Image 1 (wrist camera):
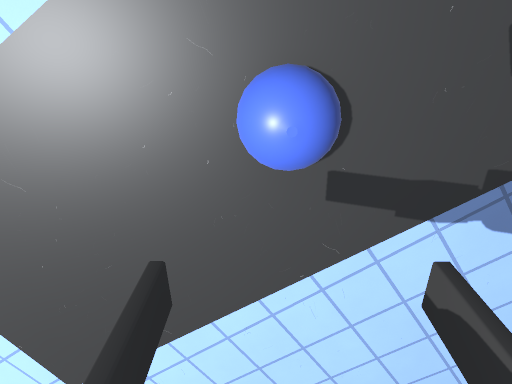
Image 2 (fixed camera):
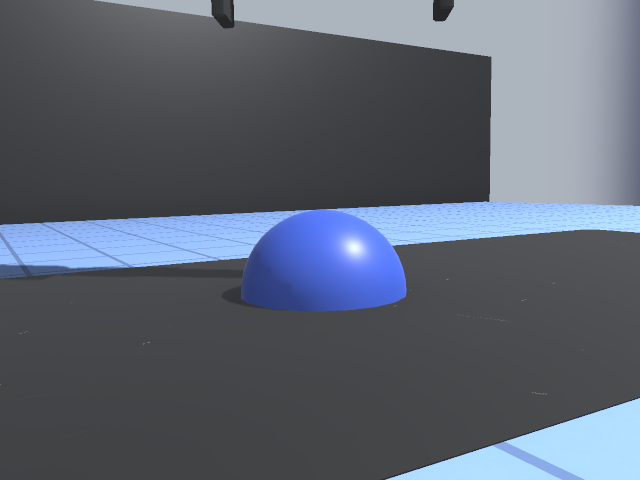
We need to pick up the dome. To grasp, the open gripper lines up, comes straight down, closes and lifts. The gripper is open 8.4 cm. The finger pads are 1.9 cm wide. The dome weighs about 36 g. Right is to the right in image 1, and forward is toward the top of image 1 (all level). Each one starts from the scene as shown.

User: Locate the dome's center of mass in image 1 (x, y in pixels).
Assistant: [289, 123]

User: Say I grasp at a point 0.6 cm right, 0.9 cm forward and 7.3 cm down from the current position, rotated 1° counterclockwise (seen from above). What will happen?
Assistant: The fingers miss it, and close on air.

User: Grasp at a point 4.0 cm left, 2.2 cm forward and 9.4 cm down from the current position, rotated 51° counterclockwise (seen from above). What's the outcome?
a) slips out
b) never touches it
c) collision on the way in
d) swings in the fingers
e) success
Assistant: c

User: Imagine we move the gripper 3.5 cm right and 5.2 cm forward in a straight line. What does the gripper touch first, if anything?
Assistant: Nothing
